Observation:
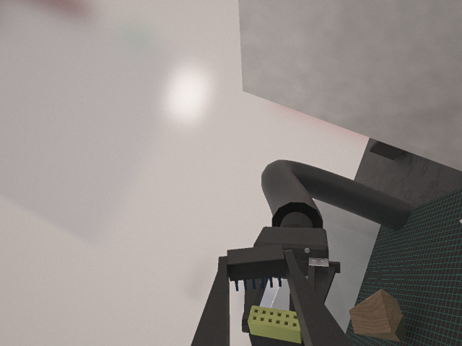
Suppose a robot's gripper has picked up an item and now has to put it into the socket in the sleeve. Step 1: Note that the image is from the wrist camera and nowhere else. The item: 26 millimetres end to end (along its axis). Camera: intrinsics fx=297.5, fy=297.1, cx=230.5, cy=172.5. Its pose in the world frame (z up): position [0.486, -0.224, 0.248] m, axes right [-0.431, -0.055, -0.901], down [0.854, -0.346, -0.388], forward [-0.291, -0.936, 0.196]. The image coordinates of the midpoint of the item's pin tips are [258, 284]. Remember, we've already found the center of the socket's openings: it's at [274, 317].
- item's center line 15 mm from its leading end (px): [256, 267]
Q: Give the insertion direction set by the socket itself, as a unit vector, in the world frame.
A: [0.51, -0.76, -0.40]
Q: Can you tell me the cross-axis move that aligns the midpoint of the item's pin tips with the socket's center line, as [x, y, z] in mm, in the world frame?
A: [-1.1, 2.7, -6.5]
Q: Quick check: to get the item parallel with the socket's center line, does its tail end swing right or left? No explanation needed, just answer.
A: left
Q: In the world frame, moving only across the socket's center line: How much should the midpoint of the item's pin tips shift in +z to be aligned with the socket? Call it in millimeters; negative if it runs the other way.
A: -6.5
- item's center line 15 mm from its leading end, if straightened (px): [254, 266]
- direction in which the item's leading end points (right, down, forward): [0.12, 0.85, 0.51]
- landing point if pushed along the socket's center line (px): [264, 313]
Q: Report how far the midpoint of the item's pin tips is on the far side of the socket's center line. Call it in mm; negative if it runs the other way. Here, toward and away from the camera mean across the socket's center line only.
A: +3.8
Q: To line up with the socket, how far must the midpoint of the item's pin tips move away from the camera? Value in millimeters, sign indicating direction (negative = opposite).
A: -3.8
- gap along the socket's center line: 28.5 mm
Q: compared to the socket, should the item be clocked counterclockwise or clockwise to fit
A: clockwise
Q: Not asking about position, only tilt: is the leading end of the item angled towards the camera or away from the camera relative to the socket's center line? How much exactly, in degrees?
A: 1° away
